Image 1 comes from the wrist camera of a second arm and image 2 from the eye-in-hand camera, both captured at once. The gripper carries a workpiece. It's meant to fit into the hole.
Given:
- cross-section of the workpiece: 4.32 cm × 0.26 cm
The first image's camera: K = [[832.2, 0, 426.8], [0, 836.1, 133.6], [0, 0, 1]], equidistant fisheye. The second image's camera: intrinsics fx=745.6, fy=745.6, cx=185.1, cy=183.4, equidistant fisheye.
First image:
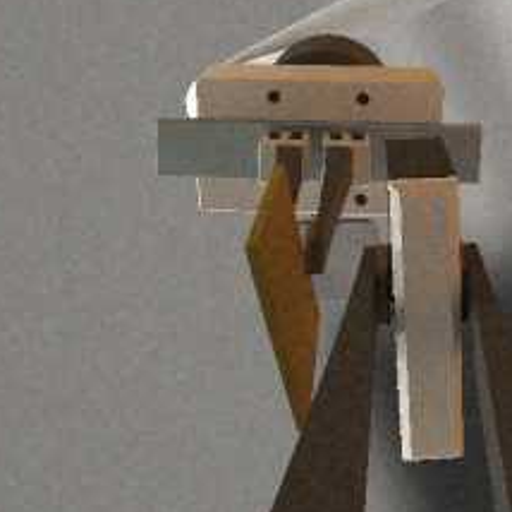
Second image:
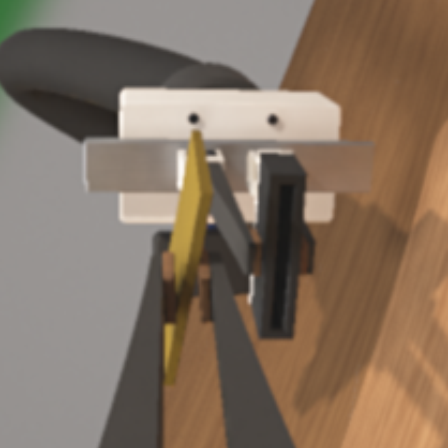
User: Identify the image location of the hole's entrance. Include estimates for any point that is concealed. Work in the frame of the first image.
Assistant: (417, 267)
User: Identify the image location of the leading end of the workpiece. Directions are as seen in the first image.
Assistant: (277, 345)
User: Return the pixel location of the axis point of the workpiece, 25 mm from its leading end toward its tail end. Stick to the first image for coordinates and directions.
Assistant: (287, 294)
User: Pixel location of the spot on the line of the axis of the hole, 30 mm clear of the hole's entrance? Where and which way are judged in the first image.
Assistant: (409, 216)
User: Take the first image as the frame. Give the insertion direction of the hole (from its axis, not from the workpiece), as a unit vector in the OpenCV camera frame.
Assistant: [0.08, 0.23, -0.97]
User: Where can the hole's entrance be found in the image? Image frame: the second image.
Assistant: (282, 260)
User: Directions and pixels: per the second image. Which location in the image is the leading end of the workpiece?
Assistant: (182, 205)
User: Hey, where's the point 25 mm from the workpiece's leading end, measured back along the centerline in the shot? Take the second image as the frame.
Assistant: (183, 237)
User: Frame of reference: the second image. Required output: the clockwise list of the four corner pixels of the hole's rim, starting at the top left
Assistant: (280, 185), (294, 185), (283, 330), (270, 330)
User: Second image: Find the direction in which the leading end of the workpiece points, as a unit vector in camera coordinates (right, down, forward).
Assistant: [-0.02, -0.27, 0.96]
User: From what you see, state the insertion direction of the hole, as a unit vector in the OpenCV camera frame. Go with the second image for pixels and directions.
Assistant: [-0.02, -0.27, 0.96]
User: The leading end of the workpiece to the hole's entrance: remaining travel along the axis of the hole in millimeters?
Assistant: 1 mm
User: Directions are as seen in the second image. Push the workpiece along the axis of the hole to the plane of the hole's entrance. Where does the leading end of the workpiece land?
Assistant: (182, 204)
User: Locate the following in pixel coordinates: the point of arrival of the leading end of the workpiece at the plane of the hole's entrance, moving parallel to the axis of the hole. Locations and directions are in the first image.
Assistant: (276, 347)
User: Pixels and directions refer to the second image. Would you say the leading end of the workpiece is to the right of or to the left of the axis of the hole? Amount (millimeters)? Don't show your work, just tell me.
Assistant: 24 mm left
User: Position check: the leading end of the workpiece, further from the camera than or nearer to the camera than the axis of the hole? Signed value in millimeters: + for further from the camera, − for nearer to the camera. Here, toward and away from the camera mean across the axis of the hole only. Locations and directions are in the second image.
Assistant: -23
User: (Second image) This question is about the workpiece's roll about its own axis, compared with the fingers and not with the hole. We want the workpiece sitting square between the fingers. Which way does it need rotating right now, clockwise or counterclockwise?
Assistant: It needs rotating counterclockwise, by 13°.
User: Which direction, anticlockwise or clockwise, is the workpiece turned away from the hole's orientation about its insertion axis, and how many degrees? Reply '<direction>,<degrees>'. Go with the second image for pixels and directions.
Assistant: clockwise,9
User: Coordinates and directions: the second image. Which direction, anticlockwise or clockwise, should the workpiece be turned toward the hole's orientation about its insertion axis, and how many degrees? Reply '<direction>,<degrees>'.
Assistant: anticlockwise,9
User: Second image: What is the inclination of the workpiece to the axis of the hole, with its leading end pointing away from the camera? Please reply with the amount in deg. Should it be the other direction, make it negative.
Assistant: 0
